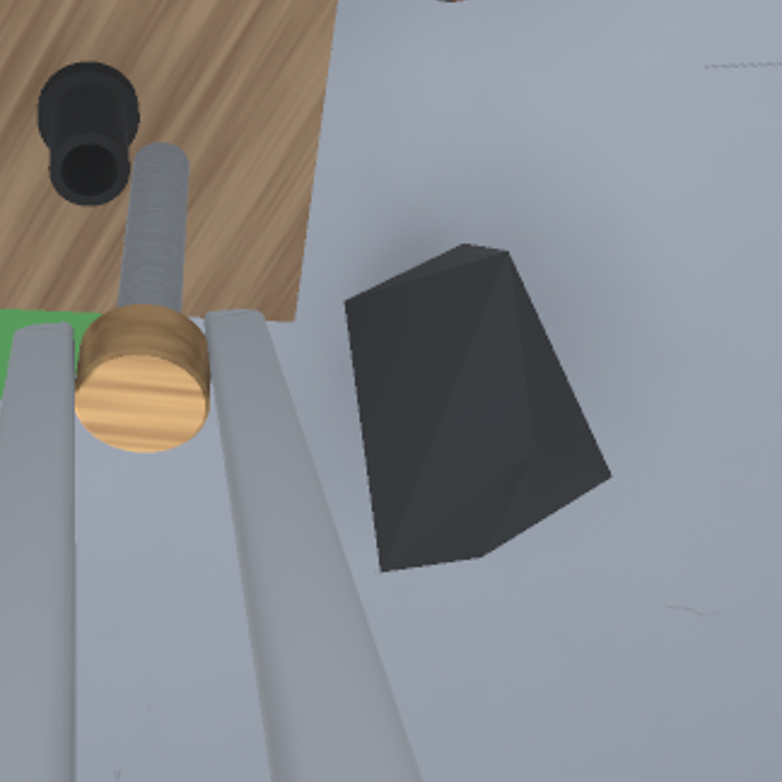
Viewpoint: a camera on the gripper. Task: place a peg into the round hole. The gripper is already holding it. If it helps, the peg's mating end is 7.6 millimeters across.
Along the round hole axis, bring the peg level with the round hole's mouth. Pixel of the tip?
(160, 159)
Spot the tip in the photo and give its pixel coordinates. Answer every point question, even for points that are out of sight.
(161, 165)
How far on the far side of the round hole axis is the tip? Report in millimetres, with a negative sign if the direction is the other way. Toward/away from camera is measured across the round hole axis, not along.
-1
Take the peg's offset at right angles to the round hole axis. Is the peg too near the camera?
Yes
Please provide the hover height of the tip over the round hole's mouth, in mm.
2 mm
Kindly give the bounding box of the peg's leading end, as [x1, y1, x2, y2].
[133, 142, 189, 189]
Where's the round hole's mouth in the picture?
(89, 170)
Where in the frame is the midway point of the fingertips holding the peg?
(139, 329)
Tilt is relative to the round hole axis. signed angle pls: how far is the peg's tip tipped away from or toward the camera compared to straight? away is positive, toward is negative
-7.4°
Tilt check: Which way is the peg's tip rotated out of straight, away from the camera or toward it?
The tip is rotated 7.4° toward the camera.
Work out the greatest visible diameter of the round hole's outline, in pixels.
58 px
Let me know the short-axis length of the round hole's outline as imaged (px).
52 px
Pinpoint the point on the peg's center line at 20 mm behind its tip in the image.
(153, 254)
